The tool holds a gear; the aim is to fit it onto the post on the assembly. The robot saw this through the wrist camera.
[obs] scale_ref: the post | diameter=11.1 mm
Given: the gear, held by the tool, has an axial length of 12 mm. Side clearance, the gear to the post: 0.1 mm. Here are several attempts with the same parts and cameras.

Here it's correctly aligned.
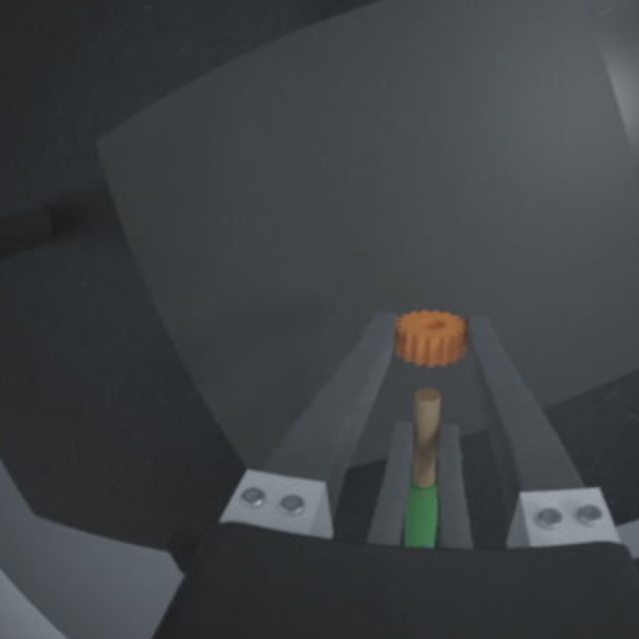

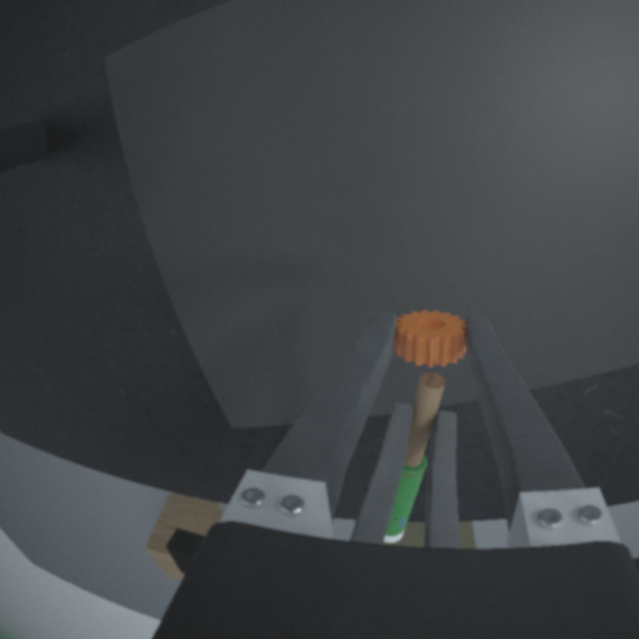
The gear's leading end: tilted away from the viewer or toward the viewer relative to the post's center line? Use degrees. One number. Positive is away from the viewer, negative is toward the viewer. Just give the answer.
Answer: -5.9
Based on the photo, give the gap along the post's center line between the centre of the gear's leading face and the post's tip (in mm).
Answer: 15.0

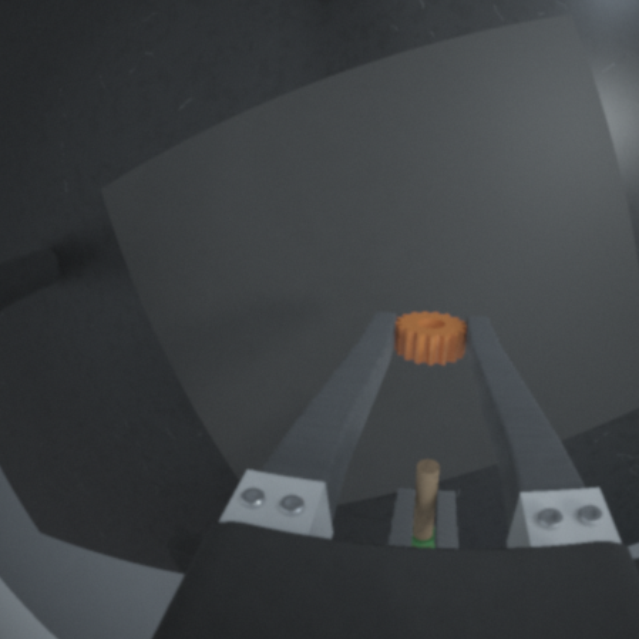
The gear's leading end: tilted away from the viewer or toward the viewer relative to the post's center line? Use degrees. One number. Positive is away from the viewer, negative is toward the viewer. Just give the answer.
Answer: -1.9
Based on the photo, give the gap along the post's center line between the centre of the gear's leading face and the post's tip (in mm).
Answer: 65.3

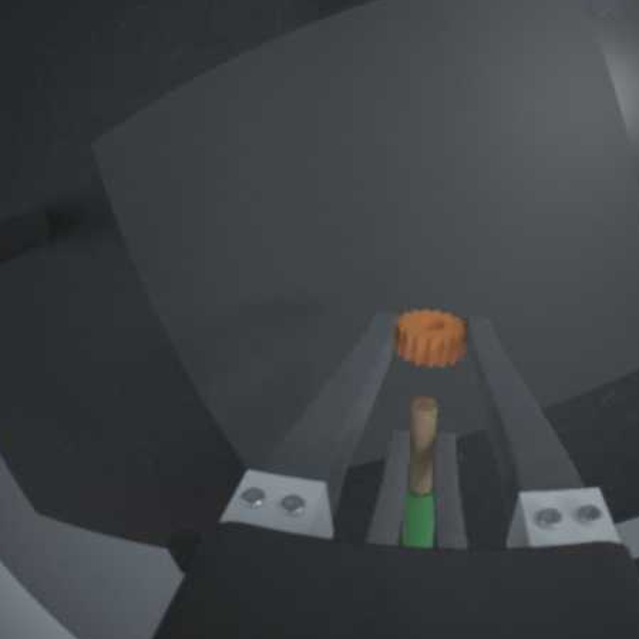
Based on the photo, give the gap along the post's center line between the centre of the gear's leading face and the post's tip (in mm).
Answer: 26.7

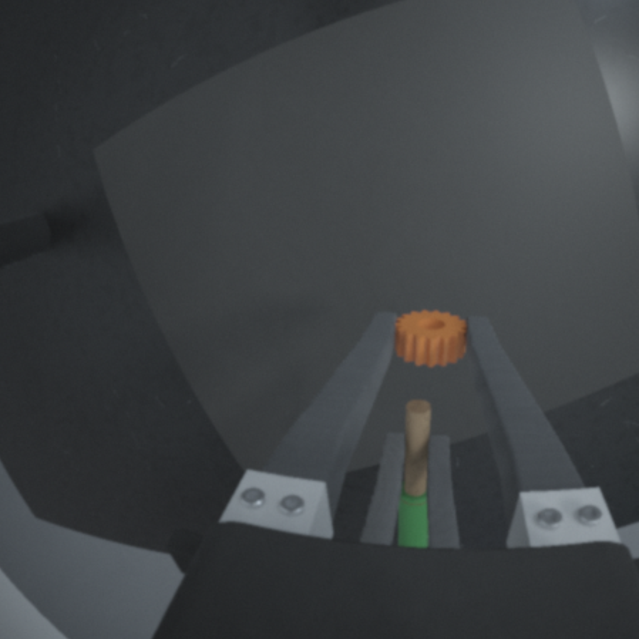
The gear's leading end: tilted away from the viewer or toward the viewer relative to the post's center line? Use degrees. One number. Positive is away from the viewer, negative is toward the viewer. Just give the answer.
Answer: 0.0
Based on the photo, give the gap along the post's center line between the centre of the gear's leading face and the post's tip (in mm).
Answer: 29.4

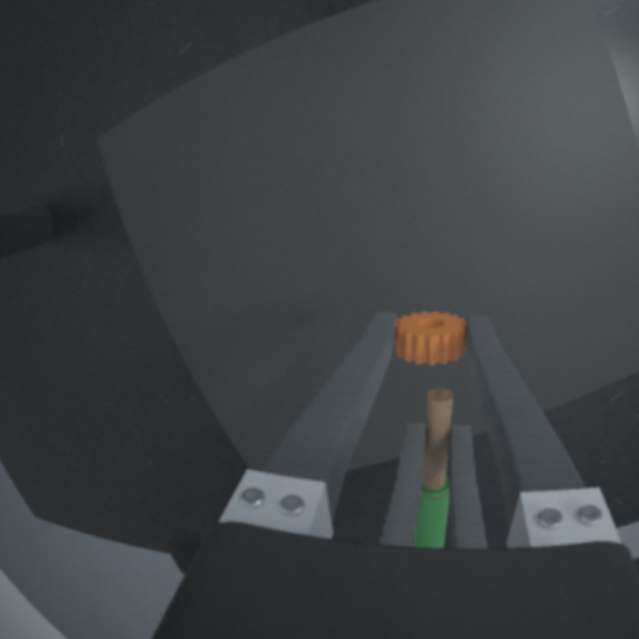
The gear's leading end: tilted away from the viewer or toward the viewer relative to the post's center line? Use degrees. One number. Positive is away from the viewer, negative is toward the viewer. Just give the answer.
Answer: -3.0
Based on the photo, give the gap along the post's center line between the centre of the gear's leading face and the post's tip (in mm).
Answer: 20.8

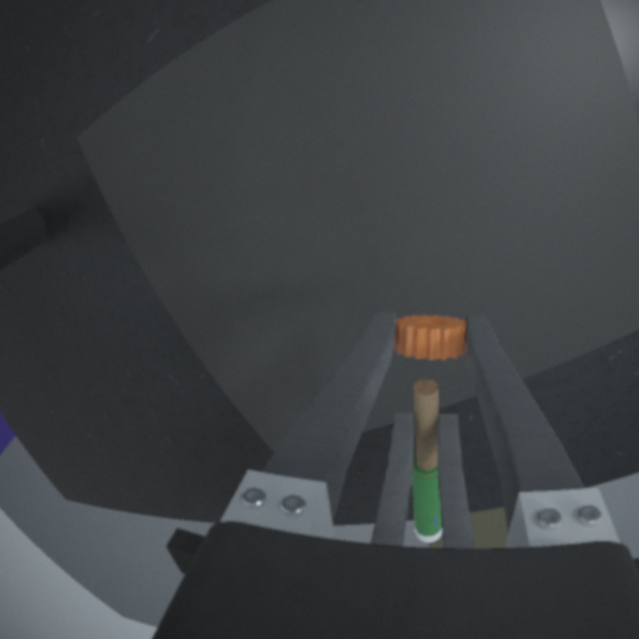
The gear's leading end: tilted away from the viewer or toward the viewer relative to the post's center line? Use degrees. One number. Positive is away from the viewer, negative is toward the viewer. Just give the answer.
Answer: -20.8
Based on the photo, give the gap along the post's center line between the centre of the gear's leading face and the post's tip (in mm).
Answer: 21.8

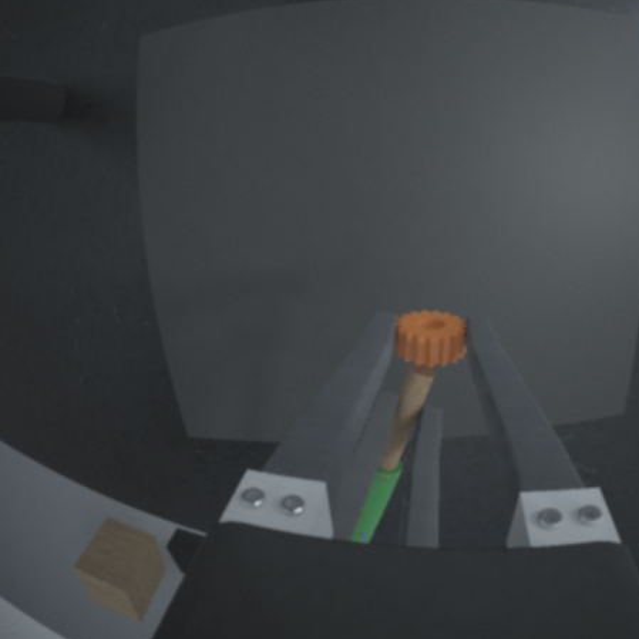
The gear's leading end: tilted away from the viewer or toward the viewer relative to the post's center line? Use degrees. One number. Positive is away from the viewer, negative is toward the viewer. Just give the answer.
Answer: 5.9
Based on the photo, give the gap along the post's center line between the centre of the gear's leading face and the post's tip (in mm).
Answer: 8.9
